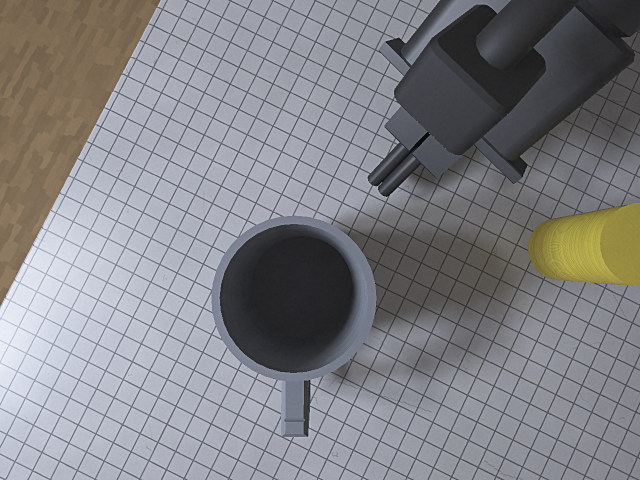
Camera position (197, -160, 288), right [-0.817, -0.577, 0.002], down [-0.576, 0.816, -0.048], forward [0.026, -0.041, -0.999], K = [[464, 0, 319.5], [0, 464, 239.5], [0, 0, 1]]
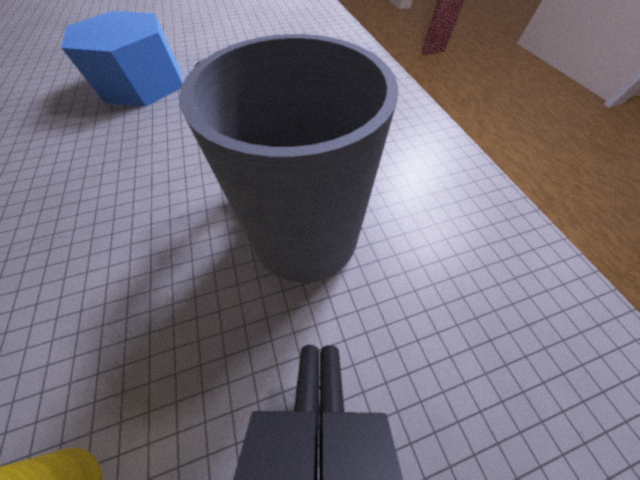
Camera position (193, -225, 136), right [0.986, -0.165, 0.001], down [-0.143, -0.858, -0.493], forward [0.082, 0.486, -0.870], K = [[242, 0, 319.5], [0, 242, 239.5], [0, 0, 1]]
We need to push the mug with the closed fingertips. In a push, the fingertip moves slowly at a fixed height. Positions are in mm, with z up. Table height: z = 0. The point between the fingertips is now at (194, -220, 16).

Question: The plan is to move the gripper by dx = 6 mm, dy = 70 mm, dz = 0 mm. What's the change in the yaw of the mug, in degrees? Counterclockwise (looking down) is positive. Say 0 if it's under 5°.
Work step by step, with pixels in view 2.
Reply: The push goes from (319, 364) to (310, 230).
In view 2, it goes mostly up.
The center of mass is at (292, 183). Projected to the push's height, it's at (296, 212).
The push's line passes right of the center of mass.
Pushing up, right of the center of mass, turns it counterclockwise.
Answer: 6

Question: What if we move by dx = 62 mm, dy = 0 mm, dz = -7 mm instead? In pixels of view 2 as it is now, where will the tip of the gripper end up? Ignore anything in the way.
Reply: (444, 341)
